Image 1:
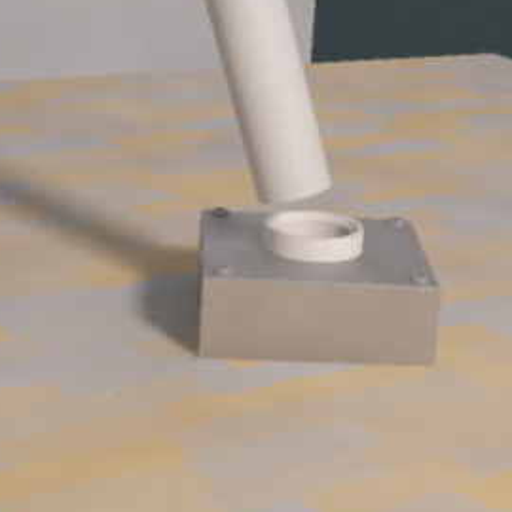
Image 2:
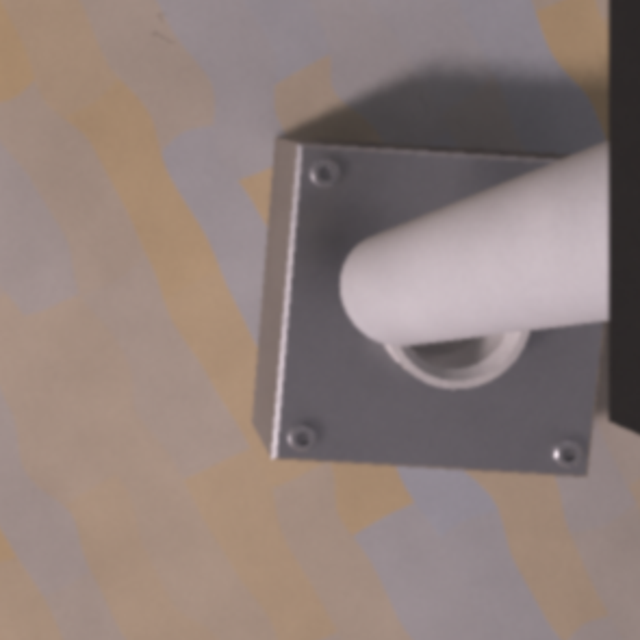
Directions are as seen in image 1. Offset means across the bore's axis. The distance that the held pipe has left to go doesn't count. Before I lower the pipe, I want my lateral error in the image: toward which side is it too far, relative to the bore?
The left.
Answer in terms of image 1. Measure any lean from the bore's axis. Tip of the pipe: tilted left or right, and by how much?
Right by 18°
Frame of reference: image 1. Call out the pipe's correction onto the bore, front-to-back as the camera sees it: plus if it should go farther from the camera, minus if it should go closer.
+18.3 mm
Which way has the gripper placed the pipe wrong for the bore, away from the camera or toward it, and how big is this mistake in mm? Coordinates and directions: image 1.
Toward the camera, 18.3 mm.
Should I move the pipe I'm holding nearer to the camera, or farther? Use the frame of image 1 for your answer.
I should move it farther.
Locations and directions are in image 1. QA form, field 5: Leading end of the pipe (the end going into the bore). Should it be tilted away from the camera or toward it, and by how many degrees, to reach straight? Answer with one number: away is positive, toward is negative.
3°
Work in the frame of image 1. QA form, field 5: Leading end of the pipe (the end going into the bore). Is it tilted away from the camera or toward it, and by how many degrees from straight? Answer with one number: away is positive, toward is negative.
-3°
